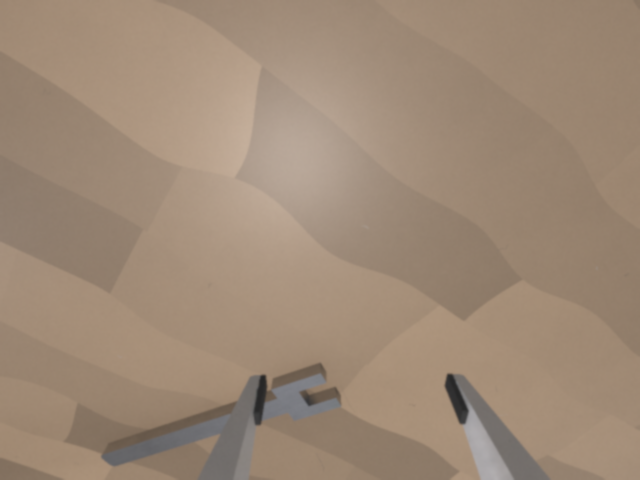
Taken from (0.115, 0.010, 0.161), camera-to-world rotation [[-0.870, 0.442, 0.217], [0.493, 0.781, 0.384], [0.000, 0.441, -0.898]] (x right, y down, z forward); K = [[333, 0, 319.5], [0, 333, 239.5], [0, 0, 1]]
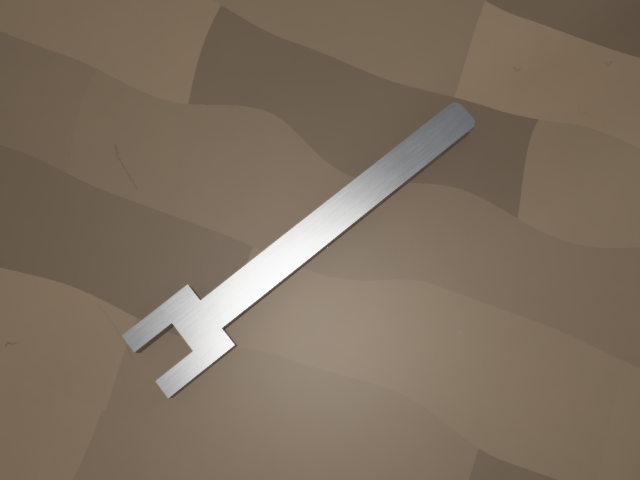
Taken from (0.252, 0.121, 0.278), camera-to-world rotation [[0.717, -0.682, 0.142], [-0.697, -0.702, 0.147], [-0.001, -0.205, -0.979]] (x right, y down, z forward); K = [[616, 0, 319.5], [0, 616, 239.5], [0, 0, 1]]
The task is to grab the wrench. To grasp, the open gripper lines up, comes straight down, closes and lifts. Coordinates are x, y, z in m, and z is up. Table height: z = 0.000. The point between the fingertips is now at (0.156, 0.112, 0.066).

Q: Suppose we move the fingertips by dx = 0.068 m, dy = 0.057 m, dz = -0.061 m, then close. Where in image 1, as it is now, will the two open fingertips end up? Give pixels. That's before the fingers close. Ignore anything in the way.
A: (241, 394) and (347, 393)

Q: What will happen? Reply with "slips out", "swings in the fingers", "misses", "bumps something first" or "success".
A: success
